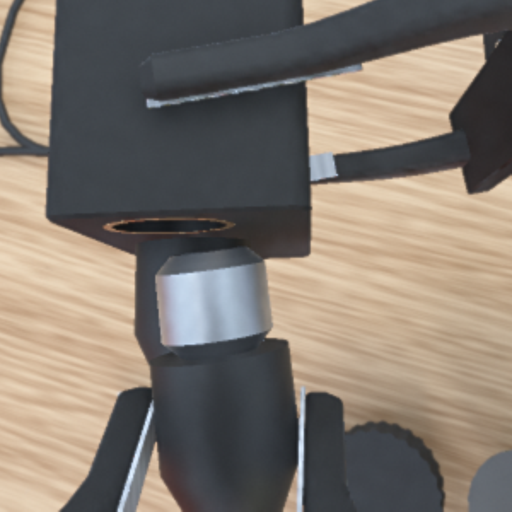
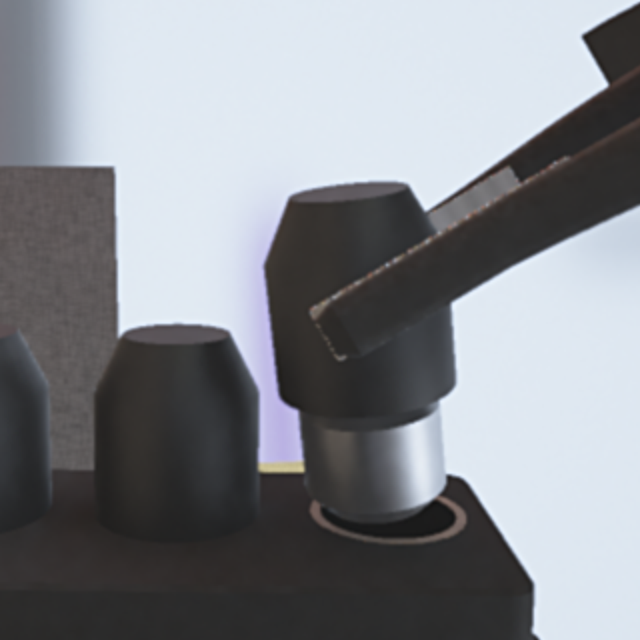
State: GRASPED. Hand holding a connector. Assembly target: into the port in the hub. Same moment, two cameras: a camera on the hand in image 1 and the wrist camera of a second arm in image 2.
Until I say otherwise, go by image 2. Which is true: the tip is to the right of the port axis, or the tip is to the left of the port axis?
Left

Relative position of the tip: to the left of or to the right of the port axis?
Left

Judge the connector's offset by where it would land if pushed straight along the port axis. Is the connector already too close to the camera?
Yes

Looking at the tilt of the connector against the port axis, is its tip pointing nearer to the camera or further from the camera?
Further

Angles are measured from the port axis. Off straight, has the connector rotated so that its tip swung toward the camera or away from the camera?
Away from the camera
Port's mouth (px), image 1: (169, 226)
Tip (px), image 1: (208, 251)
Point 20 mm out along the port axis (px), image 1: (168, 374)
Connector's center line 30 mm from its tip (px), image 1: (232, 471)
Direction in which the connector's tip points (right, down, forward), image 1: [-0.13, -0.98, 0.16]
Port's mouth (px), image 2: (387, 512)
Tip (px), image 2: (376, 500)
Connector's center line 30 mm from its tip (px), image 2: (353, 243)
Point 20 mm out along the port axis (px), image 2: (391, 349)
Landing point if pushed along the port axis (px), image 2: (376, 529)
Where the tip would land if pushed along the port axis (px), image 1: (208, 226)

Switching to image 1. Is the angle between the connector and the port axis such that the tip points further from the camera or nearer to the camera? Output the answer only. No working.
Nearer

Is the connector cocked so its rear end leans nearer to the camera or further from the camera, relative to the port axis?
Further
